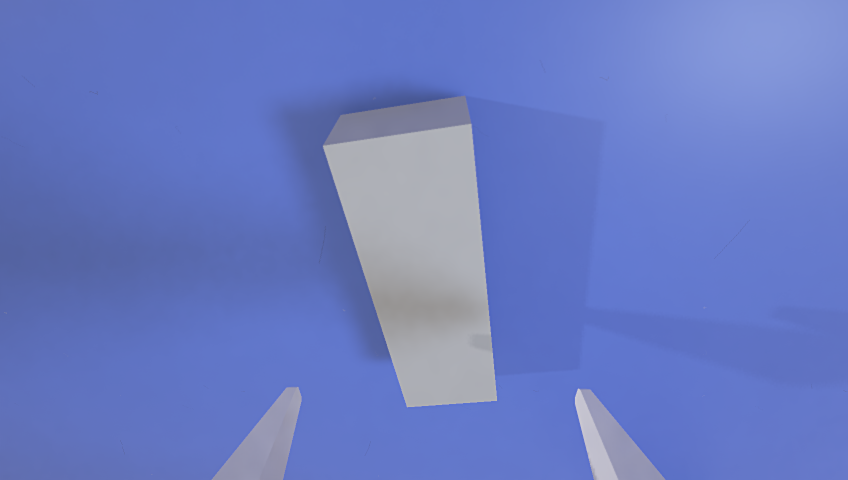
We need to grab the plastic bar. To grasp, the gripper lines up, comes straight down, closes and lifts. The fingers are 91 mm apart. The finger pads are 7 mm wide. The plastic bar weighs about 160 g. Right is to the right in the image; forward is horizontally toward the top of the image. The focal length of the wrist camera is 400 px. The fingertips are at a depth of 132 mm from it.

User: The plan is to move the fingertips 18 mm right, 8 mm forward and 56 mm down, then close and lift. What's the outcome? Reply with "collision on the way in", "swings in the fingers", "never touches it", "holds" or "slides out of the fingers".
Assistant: holds

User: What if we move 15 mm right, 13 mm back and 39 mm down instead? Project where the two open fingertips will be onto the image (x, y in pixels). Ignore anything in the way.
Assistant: (364, 329) and (578, 329)

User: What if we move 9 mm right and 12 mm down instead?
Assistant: (335, 363) and (594, 364)
